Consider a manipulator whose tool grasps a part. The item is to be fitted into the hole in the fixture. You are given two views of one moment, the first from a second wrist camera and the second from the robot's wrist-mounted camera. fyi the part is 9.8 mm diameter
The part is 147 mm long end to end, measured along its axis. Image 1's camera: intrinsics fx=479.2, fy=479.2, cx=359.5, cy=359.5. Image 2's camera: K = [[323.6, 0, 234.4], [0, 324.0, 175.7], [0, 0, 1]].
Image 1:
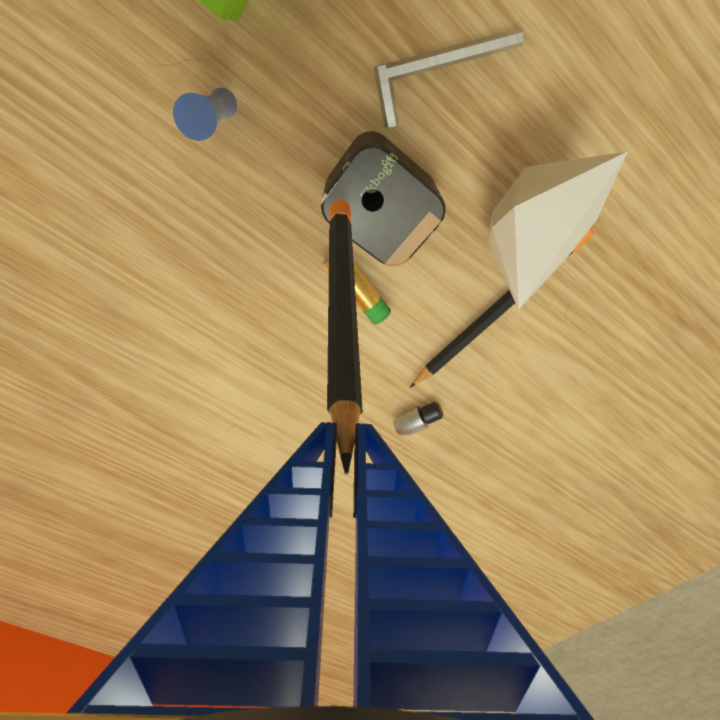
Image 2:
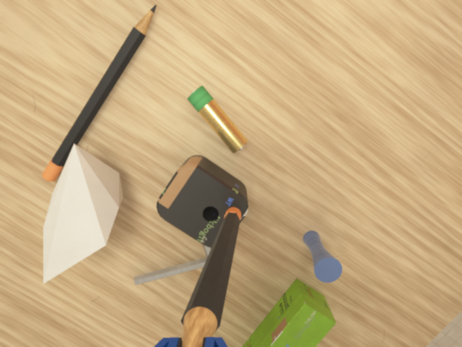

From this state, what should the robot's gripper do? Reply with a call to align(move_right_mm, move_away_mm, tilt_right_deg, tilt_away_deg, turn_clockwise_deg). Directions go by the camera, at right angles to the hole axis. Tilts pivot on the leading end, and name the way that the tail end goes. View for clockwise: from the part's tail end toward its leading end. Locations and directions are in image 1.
align(15.3, -2.1, -3, -8, 0)
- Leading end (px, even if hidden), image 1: [340, 208]
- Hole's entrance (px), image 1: [372, 200]
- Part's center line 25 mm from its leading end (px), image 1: [340, 234]
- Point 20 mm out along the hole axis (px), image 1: [373, 213]
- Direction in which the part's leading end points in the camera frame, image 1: [-0.04, -0.67, 0.74]
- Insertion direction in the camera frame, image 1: [0.00, -0.56, 0.83]
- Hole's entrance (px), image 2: [210, 214]
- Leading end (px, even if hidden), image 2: [233, 214]
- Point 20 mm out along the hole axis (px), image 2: [207, 225]
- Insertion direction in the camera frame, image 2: [0.01, -0.23, 0.97]
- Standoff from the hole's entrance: 8 mm
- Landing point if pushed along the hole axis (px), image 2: [233, 210]
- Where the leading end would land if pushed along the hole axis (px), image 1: [340, 203]
